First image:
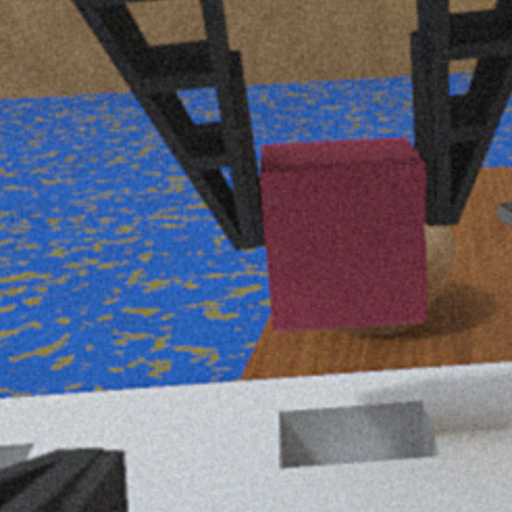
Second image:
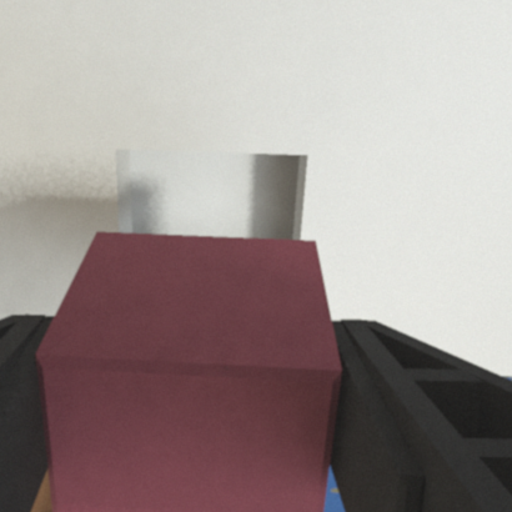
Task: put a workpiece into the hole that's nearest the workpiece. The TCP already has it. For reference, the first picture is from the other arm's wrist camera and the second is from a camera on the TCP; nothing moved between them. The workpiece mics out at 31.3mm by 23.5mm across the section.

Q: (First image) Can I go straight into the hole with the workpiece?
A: Yes. It's lined up and straight, so guide it straight in.
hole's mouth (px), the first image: (355, 432)
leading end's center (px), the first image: (345, 308)
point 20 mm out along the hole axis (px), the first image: (351, 351)
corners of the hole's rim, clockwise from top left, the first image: (278, 411), (422, 400), (440, 456), (279, 469)
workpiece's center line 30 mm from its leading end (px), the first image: (339, 167)
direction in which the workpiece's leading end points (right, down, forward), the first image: [0.03, 0.90, 0.43]
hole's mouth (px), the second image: (209, 221)
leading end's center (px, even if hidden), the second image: (204, 304)
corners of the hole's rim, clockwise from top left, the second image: (115, 149), (307, 155), (296, 287), (120, 280)
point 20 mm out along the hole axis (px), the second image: (203, 268)
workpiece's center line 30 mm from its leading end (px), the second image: (187, 437)
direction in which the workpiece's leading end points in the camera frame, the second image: [0.08, -0.44, 0.89]
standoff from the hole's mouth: 29.6 mm
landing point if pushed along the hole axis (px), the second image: (212, 226)
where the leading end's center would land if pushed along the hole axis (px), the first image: (351, 430)
